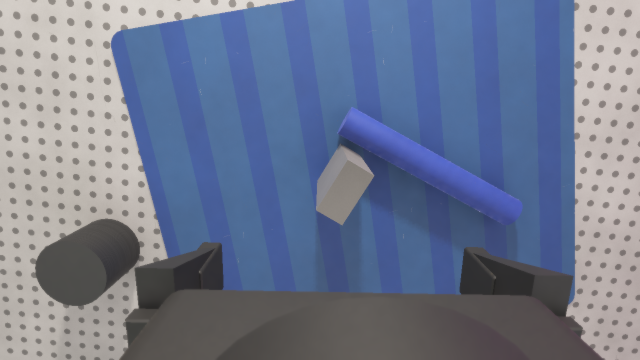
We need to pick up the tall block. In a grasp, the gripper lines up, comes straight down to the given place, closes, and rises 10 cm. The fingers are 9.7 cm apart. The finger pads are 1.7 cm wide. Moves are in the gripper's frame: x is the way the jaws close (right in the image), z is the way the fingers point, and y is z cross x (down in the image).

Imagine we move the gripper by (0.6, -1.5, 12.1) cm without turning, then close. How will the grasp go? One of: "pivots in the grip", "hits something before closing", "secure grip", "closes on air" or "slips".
secure grip

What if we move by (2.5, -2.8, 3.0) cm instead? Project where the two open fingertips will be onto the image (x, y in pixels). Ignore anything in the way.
(290, 183) and (495, 187)

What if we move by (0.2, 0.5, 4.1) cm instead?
(249, 238) and (434, 242)

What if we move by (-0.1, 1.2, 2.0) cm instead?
(234, 270) and (440, 274)

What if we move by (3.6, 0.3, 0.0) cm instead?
(311, 274) and (547, 279)
